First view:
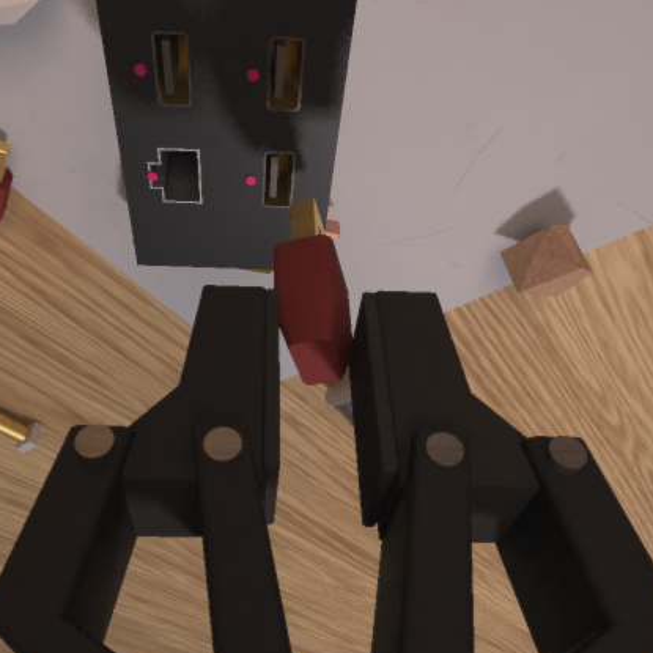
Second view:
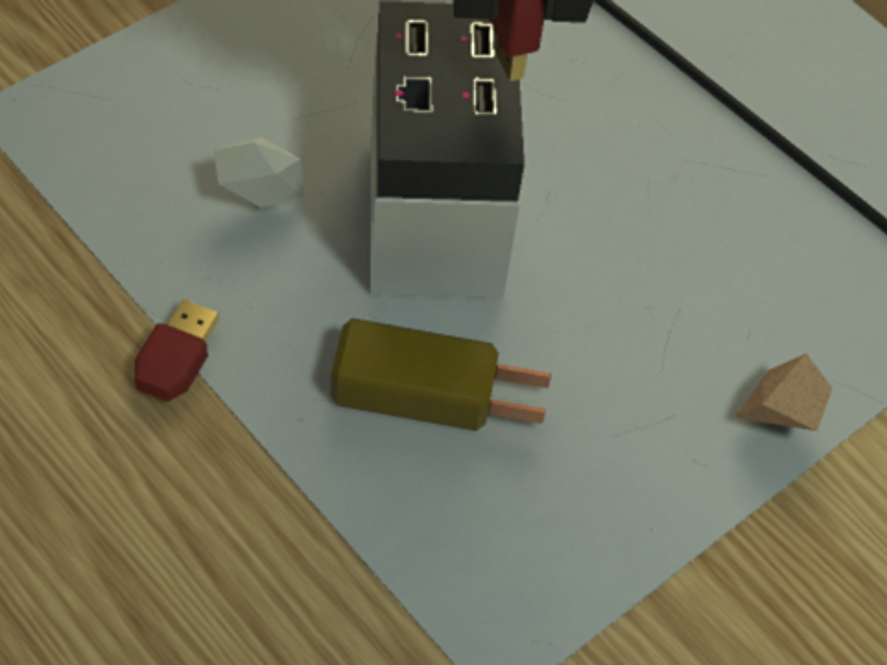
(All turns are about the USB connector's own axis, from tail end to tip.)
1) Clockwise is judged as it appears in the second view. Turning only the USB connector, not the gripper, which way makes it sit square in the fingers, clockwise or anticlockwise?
clockwise

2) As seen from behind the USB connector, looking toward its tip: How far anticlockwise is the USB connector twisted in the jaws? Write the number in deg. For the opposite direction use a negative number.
19

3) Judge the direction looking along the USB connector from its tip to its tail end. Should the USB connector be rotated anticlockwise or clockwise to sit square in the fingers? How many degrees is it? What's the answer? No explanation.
anticlockwise, 19 degrees

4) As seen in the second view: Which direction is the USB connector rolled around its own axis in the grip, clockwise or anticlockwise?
anticlockwise
